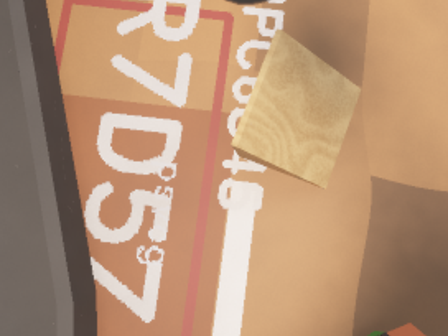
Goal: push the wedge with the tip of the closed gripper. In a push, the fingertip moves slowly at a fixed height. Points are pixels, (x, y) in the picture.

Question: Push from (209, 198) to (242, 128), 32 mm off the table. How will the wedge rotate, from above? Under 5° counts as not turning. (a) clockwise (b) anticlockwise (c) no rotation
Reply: a
